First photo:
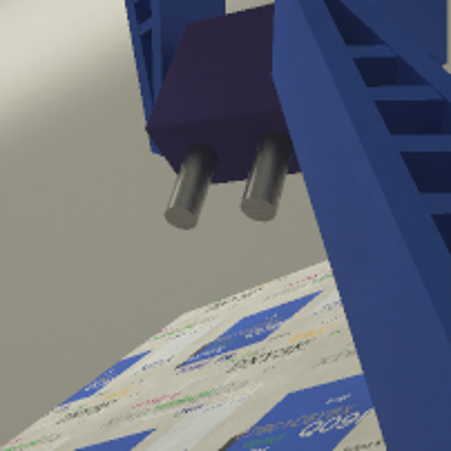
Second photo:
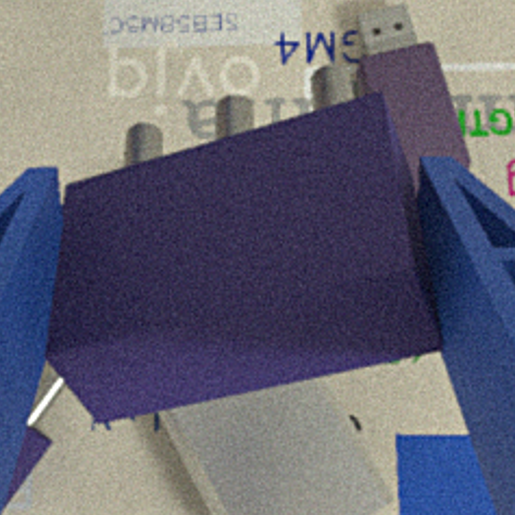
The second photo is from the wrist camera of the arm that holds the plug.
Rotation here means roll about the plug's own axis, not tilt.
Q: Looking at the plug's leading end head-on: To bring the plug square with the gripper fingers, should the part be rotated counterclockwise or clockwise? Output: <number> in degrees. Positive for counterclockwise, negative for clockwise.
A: +19

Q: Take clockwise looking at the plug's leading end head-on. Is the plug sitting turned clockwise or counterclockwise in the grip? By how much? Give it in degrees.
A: 19° clockwise
